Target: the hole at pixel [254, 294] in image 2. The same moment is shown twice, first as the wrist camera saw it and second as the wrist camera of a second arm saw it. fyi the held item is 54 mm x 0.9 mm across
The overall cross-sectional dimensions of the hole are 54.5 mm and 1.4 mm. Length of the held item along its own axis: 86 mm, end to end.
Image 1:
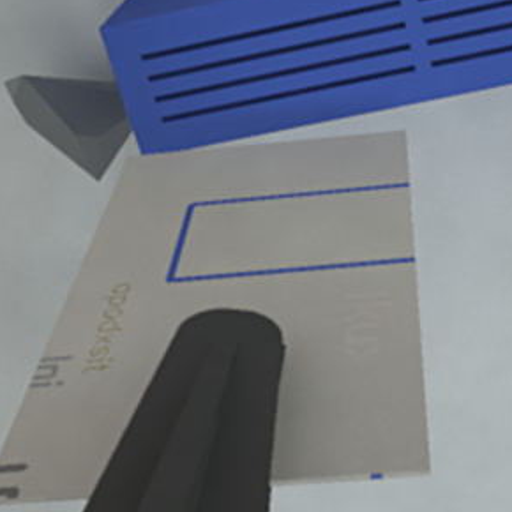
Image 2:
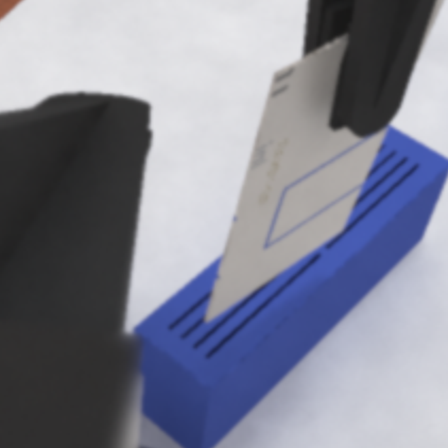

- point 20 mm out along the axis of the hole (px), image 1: (269, 108)
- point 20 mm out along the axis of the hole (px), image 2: (263, 250)
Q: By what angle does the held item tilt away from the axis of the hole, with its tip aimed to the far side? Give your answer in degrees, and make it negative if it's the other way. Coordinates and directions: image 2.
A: 2.4
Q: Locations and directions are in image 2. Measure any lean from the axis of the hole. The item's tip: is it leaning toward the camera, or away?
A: away
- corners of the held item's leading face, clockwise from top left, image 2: (208, 318), (337, 231), (339, 233), (210, 320)
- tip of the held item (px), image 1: (265, 144)
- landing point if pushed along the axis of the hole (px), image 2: (267, 314)
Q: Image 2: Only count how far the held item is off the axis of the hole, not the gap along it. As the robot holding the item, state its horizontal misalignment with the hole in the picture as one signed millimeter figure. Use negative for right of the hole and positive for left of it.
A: -5.1 mm
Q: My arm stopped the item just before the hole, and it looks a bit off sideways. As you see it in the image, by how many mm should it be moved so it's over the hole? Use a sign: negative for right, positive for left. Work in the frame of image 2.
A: +5.1 mm
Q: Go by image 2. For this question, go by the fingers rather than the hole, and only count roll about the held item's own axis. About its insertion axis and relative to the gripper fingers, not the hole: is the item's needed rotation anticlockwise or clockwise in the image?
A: clockwise
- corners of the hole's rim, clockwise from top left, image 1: (158, 96), (405, 44), (406, 50), (160, 102)
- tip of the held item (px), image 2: (276, 273)
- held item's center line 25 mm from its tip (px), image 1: (252, 214)
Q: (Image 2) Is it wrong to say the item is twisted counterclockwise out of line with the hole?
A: Yes
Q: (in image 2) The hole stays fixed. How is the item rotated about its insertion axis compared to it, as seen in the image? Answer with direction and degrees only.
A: clockwise 6.5 degrees
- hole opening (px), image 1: (280, 73)
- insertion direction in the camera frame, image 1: [0.05, -0.39, 0.92]
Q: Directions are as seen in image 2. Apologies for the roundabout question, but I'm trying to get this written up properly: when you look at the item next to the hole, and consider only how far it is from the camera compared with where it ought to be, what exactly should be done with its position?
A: Move it farther from the camera
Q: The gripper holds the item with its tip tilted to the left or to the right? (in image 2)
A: The tip is tilted to the left.
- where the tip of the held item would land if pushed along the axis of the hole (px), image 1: (275, 109)
